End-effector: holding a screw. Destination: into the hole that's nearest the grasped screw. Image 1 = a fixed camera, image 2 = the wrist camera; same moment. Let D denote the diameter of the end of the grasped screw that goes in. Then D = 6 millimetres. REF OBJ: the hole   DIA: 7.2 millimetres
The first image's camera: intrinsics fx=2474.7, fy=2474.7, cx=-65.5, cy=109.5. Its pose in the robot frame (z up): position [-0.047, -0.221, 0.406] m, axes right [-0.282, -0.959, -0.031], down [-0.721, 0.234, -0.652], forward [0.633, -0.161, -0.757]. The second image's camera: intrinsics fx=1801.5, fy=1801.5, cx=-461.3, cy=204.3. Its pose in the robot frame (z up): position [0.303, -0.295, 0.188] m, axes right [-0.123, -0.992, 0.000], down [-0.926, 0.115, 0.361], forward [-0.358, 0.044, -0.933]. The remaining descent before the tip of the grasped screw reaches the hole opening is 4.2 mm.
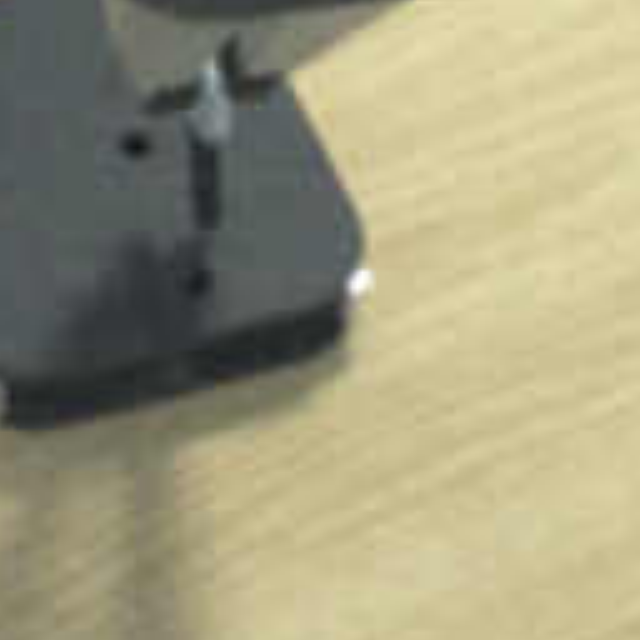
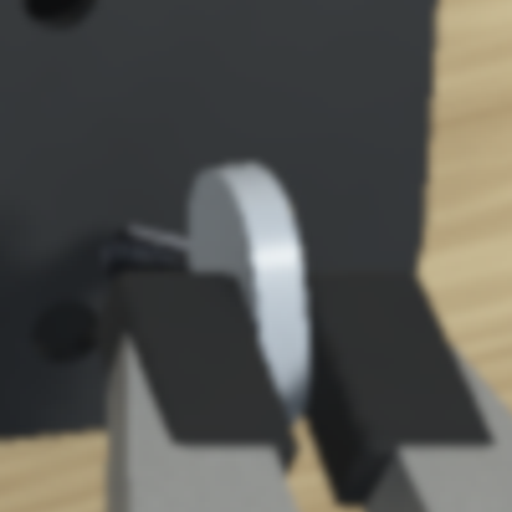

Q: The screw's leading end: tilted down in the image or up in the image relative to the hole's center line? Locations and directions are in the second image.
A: Down

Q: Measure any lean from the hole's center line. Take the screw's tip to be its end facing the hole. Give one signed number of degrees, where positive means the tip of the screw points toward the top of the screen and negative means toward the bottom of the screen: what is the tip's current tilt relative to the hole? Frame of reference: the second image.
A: -15.8

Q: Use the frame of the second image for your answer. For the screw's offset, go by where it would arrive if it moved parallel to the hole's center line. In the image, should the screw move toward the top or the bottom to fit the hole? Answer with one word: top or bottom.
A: bottom

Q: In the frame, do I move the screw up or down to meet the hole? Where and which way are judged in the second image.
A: down

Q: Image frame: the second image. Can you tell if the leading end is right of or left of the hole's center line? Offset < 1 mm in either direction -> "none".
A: Right

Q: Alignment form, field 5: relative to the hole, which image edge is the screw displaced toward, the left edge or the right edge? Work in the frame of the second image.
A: Right edge
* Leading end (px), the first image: (207, 221)
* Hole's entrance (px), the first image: (197, 279)
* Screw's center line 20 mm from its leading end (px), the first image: (203, 136)
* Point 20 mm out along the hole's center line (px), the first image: (202, 215)
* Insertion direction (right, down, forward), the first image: [0.03, 0.65, 0.76]
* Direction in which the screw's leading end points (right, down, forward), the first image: [0.10, 0.83, 0.55]
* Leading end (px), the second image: (132, 254)
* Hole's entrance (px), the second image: (67, 332)
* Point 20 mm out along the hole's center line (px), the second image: (126, 425)
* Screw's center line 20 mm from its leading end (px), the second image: (202, 282)
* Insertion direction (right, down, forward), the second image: [0.00, -0.36, 0.93]
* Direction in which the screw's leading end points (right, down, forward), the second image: [0.02, -0.09, 1.00]
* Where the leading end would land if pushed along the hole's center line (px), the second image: (119, 238)
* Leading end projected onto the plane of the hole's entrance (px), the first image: (206, 234)

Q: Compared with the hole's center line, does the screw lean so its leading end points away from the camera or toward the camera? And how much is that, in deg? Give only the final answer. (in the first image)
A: 14.7° toward

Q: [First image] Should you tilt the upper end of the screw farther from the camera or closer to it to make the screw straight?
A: closer

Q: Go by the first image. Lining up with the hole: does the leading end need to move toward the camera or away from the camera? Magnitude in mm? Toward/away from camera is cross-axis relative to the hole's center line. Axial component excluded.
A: 11.2 mm toward

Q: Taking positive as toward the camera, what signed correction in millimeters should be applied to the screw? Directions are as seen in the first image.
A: +11.2 mm
